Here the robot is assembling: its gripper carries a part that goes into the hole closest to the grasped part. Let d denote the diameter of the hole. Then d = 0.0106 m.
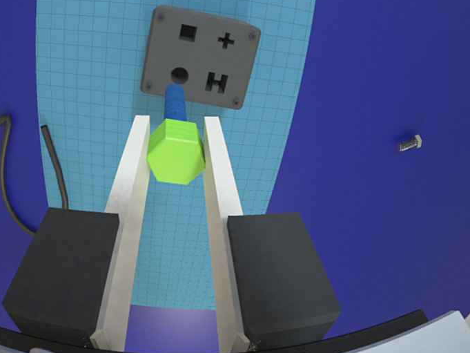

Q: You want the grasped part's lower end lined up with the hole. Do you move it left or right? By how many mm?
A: Right, 2.2 mm

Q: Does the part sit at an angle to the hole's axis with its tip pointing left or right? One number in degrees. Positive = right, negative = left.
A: -2

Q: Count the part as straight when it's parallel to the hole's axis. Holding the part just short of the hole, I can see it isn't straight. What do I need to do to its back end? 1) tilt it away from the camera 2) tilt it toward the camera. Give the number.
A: 2
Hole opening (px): (179, 76)
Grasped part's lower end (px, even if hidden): (174, 91)
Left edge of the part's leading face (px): (167, 91)
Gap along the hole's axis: 30.0 mm
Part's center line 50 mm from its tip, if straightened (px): (171, 136)
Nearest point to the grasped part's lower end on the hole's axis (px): (178, 91)
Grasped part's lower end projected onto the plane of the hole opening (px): (175, 75)
